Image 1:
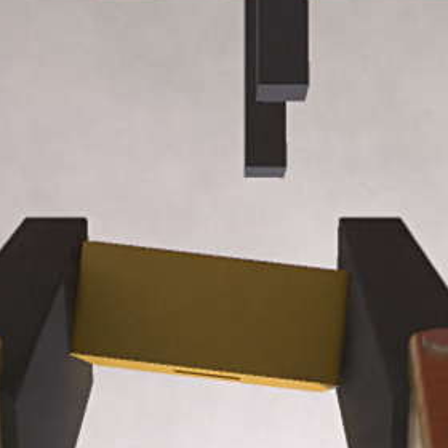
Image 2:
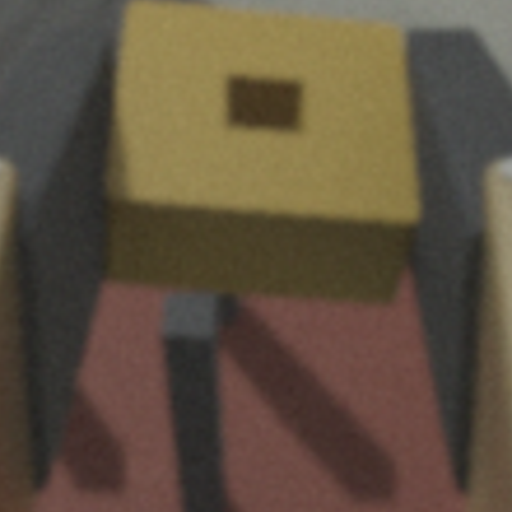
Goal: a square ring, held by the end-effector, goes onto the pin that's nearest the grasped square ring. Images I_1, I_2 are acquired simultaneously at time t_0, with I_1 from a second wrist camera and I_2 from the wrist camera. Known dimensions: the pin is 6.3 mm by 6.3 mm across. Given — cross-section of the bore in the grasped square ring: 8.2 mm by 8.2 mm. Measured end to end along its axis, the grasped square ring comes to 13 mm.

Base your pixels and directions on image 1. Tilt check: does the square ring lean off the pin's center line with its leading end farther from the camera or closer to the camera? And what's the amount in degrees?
4 deg closer

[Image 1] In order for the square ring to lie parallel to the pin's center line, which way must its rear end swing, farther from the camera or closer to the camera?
Closer

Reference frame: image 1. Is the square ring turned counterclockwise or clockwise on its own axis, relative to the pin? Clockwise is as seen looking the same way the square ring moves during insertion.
Counterclockwise

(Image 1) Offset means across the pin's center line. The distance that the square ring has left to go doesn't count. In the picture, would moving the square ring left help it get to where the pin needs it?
No
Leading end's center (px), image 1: (219, 271)
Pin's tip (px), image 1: (282, 93)
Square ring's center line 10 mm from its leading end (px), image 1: (209, 351)
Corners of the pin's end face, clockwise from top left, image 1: (258, 84), (309, 85), (304, 101), (256, 101)
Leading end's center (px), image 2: (251, 190)
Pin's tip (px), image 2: (188, 314)
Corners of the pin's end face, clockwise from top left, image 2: (164, 292), (216, 294), (213, 336), (160, 335)
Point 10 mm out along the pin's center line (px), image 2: (184, 264)
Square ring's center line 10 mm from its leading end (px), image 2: (262, 123)
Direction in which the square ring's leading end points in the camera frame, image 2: [-0.12, 0.74, 0.66]
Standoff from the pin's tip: 23.0 mm
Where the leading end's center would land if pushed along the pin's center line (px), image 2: (254, 314)
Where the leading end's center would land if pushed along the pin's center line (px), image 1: (219, 93)
